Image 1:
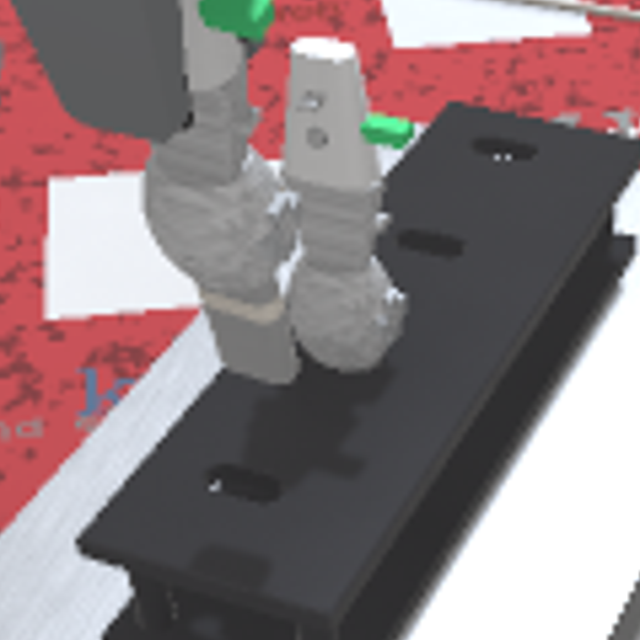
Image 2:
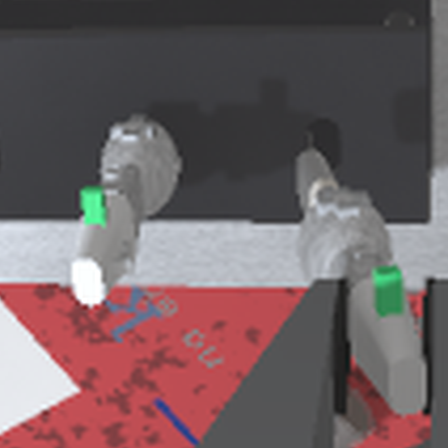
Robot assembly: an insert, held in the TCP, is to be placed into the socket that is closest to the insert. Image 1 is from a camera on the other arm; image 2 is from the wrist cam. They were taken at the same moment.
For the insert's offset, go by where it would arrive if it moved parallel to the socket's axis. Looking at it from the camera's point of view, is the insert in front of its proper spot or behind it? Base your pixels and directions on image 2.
front

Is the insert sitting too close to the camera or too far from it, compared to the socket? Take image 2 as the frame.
Too close

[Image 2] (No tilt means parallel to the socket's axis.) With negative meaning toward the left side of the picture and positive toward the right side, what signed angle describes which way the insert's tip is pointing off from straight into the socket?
-15°

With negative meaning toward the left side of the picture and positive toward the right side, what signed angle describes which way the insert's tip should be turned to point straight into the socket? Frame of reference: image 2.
+15°

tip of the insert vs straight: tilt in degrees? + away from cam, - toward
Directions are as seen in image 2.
+8°
